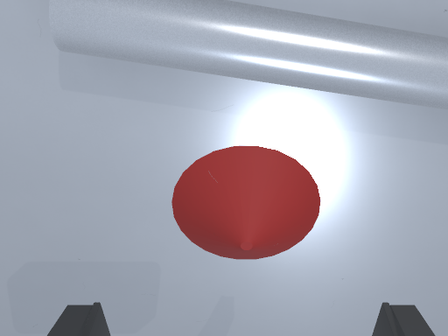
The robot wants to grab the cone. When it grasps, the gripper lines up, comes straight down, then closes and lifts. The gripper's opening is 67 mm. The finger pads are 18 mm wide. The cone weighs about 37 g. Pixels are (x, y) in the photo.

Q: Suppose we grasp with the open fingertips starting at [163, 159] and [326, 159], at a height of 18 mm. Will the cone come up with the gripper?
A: No.
